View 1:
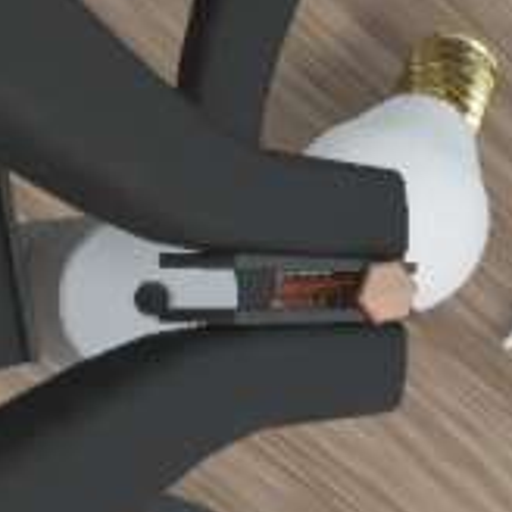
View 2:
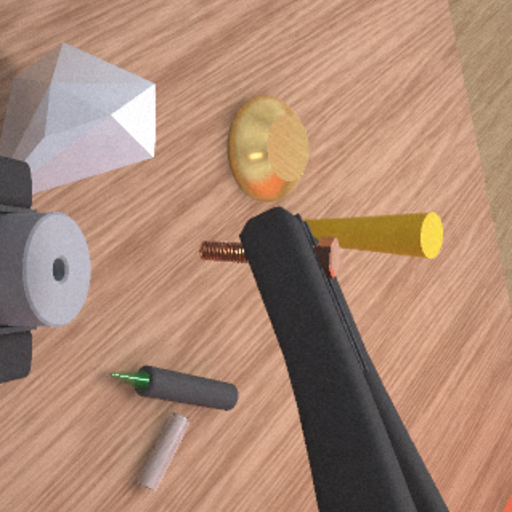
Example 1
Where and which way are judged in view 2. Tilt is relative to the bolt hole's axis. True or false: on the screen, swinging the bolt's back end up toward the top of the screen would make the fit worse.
False
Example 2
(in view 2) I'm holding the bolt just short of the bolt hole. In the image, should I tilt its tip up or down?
Down
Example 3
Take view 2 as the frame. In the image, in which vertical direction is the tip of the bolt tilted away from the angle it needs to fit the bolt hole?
Up
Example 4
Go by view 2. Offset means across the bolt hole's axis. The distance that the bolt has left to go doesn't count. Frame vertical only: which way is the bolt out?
Toward the top
